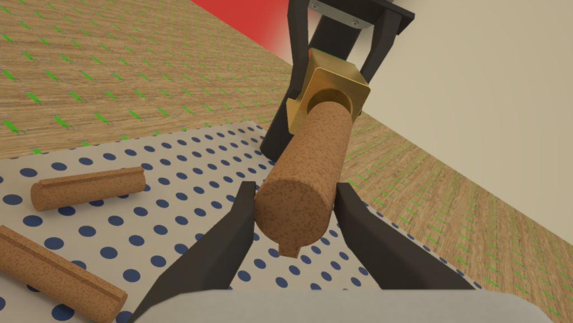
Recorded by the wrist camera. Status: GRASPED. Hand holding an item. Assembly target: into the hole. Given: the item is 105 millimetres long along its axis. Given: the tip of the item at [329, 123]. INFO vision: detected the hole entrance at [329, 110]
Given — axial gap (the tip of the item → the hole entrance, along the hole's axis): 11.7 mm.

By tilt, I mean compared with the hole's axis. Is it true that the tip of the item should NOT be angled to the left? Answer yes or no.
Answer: no

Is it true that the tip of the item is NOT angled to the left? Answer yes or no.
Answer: yes

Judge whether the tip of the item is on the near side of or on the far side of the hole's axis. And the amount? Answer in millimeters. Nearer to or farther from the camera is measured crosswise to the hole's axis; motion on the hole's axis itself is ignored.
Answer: Far side, 2 mm

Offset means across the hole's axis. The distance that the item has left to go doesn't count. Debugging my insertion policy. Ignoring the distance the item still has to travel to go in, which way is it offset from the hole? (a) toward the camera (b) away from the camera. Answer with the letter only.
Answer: b

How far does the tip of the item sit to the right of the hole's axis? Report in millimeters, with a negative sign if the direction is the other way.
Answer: -2

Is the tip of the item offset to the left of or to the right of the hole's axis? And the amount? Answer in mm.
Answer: Left, 2 mm

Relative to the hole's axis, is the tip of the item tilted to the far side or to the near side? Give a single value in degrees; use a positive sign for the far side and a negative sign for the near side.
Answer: 12

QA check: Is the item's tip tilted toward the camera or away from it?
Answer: The tip is tilted 12° away from the camera.

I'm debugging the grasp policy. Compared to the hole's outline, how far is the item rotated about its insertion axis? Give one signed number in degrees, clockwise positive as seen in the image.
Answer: -20°
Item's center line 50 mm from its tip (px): [315, 154]
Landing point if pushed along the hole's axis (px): [326, 115]
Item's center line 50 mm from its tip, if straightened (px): [343, 168]
